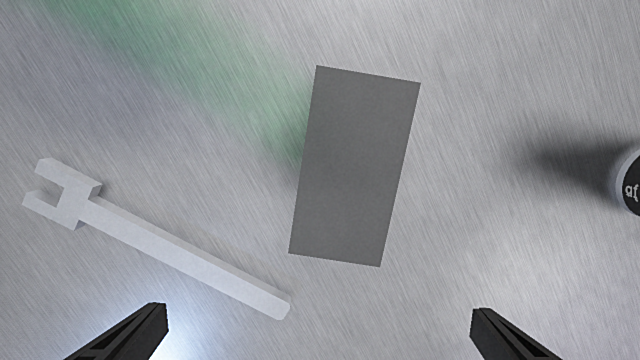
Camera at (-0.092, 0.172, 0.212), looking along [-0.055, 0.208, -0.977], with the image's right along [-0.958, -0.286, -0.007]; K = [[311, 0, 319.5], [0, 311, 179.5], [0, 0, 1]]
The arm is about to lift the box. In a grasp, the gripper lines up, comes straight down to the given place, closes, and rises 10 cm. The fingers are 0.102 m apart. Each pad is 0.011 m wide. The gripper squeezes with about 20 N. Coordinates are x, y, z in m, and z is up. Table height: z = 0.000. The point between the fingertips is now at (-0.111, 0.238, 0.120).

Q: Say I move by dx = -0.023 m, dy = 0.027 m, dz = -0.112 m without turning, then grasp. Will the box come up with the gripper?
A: No

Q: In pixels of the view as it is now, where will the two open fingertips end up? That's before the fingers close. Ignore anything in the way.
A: (269, 255) and (413, 257)
